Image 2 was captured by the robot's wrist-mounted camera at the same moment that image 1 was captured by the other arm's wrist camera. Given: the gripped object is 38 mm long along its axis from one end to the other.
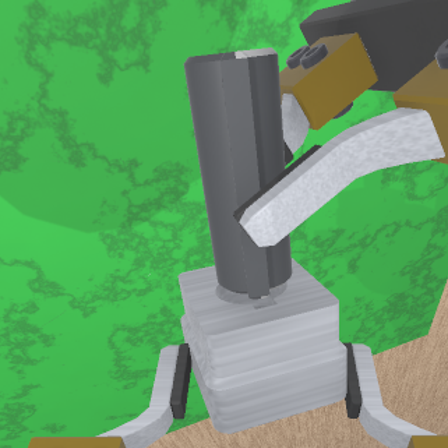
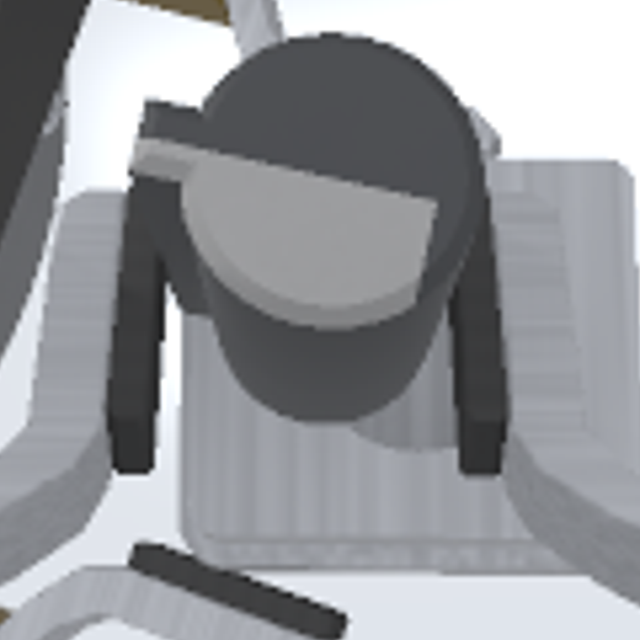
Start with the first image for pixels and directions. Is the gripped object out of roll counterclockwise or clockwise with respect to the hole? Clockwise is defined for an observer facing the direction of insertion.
clockwise
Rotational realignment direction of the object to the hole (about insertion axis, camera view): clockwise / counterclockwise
counterclockwise
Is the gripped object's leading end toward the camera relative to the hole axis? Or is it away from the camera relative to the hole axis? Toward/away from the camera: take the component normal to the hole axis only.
toward
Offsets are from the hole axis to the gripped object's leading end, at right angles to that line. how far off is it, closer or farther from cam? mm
closer, 6.5 mm
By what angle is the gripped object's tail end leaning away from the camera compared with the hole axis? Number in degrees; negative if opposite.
0
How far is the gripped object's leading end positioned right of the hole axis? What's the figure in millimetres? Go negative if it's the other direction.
1.0
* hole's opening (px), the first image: x=251, y=287
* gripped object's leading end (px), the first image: x=255, y=278
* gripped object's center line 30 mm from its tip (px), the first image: x=236, y=110
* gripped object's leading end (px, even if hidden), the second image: x=324, y=318
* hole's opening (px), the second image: x=416, y=341
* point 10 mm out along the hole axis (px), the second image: x=425, y=315
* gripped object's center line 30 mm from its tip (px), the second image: x=330, y=213
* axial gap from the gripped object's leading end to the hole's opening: 4.7 mm
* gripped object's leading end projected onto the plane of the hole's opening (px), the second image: x=323, y=330
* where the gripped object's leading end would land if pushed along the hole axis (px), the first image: x=257, y=300
